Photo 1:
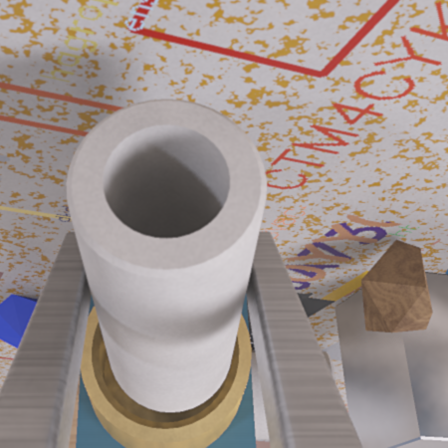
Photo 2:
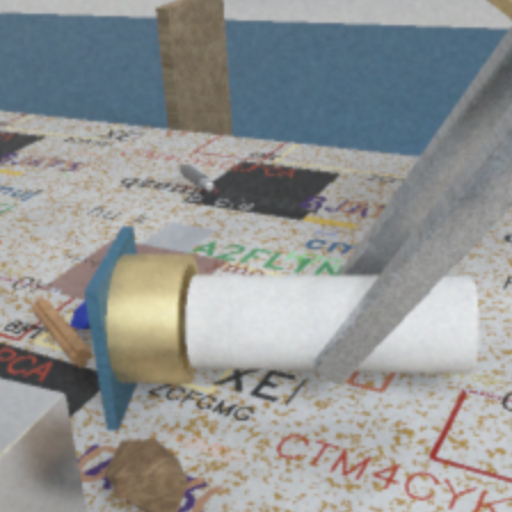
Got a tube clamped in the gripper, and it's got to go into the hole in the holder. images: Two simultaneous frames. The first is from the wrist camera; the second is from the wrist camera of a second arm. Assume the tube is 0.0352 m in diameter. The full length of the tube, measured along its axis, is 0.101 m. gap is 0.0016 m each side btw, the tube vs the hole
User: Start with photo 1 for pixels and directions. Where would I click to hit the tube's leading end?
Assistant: (170, 346)
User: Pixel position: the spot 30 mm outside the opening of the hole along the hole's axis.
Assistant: (164, 315)
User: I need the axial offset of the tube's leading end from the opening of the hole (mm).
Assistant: 2
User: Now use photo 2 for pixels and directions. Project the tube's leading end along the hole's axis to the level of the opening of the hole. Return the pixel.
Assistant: (189, 321)
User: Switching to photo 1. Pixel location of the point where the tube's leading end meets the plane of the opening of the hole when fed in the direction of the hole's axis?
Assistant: (170, 348)
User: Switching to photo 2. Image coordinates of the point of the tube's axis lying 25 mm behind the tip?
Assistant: (260, 322)
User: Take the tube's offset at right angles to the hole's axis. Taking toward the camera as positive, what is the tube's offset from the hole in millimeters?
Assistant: 1 mm
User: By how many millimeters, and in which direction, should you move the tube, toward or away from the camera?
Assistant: 1 mm away from the camera
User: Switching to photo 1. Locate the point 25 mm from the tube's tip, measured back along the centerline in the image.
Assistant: (169, 318)
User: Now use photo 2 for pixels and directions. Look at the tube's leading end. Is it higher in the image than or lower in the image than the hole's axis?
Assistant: Lower
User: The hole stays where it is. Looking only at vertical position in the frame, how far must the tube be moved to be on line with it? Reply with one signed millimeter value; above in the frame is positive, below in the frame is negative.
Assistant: +1 mm
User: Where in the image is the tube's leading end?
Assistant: (194, 321)
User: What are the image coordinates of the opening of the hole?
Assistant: (190, 319)
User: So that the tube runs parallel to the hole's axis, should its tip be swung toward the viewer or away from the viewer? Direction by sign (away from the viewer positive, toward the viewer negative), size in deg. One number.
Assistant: 0.3
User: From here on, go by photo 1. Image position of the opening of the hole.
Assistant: (165, 349)
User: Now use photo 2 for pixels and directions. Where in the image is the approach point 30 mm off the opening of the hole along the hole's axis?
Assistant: (268, 320)
